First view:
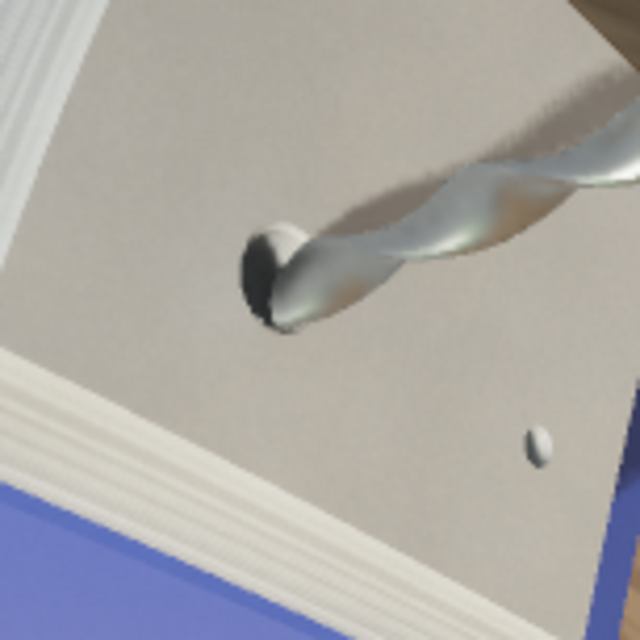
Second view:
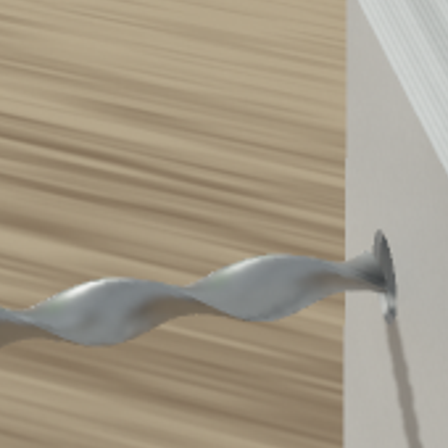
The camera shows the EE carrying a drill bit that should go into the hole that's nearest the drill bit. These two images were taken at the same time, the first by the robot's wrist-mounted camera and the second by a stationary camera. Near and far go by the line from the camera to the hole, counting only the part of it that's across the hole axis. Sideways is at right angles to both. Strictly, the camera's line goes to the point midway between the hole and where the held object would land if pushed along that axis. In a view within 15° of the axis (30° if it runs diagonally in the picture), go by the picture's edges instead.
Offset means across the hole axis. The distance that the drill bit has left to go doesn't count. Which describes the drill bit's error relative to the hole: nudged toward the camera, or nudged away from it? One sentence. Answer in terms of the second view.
It's nudged away from the camera.
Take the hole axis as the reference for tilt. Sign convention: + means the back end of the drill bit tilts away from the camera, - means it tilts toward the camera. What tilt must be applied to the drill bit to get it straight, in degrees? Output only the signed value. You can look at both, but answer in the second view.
+7
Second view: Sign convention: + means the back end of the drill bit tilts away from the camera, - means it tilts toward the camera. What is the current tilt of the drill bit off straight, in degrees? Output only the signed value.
-7
